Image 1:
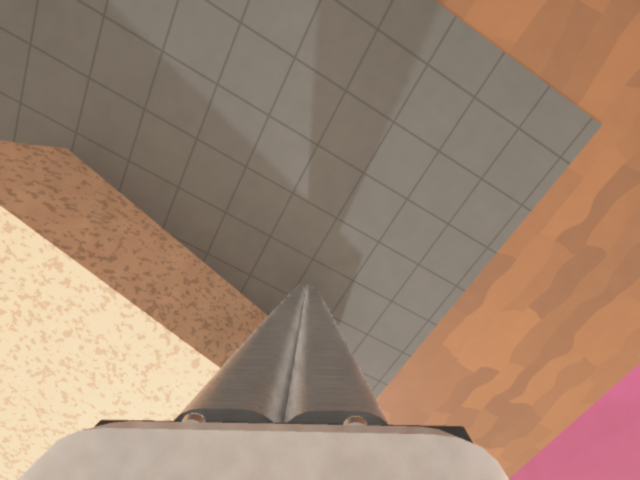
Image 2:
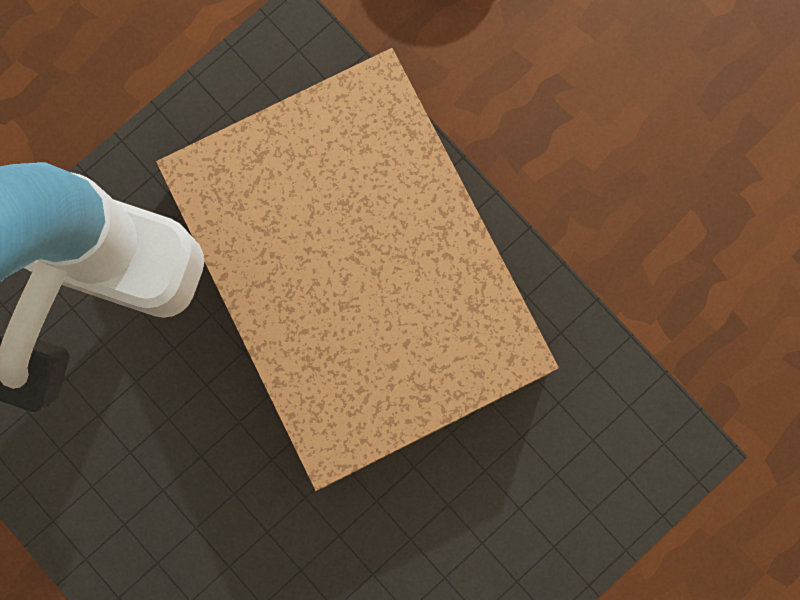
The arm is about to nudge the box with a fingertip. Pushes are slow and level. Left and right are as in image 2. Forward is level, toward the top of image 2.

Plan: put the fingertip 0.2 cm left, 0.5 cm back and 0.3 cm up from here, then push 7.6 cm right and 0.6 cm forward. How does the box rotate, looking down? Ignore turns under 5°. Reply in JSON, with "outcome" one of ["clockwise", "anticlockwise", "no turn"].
{"outcome": "no turn"}
